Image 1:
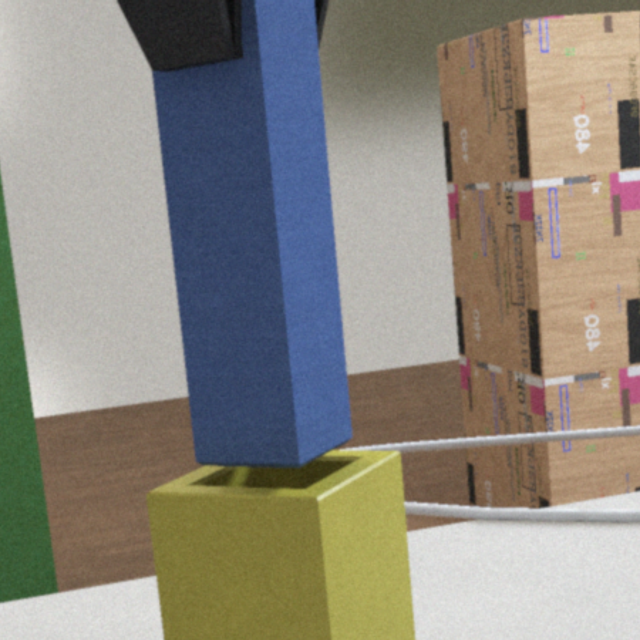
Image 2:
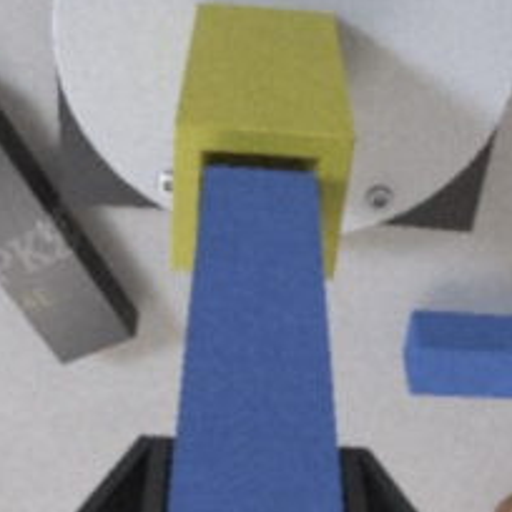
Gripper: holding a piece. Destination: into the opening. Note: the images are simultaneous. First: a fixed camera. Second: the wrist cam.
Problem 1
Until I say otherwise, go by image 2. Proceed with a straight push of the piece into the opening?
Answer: Yes. It's lined up and straight, so slide it straight in.
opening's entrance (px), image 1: (276, 470)
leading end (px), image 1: (276, 454)
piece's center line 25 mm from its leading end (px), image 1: (260, 295)
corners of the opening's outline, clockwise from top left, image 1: (192, 484), (254, 455), (358, 457), (302, 488)
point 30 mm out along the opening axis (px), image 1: (257, 280)
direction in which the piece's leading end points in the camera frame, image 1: [0.09, 0.98, 0.19]
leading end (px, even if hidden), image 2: (256, 214)
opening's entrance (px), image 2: (258, 206)
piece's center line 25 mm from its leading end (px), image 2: (254, 304)
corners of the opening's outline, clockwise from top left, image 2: (204, 152), (321, 161), (308, 256), (199, 249)
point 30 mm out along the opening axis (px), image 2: (256, 314)
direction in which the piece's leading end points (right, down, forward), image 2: [0.00, -0.68, 0.73]
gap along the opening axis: 3 mm
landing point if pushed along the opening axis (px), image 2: (256, 206)
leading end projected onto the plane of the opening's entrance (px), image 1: (277, 470)
